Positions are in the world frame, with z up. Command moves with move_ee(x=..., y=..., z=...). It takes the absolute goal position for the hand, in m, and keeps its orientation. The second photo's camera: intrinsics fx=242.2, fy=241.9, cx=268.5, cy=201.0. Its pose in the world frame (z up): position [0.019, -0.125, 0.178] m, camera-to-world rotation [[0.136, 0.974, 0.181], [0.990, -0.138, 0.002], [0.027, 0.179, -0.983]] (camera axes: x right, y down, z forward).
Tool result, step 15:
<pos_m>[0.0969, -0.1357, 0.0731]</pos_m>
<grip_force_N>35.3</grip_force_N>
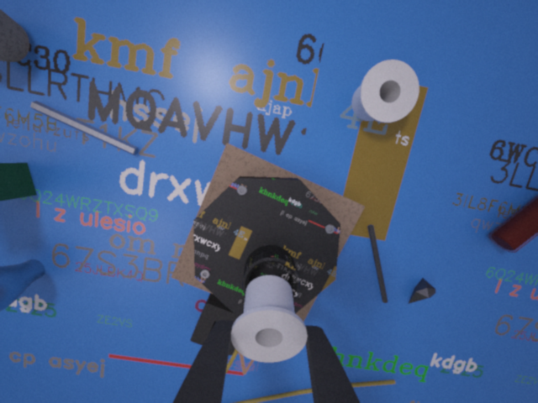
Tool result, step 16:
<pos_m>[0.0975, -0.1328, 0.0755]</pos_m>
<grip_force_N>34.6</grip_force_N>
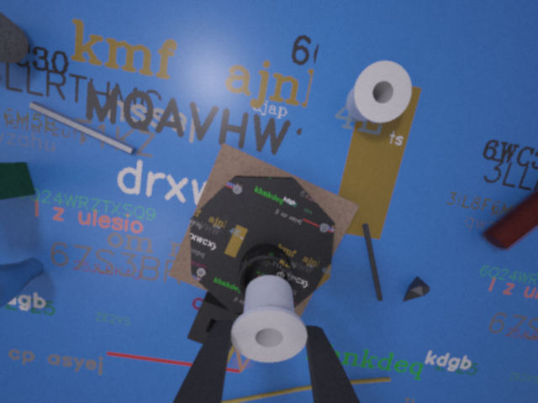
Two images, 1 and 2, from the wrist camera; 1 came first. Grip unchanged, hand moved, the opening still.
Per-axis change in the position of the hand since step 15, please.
[0.0006, 0.0029, 0.0024]
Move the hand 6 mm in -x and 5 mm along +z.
move_ee(x=0.0915, y=-0.1328, z=0.0805)
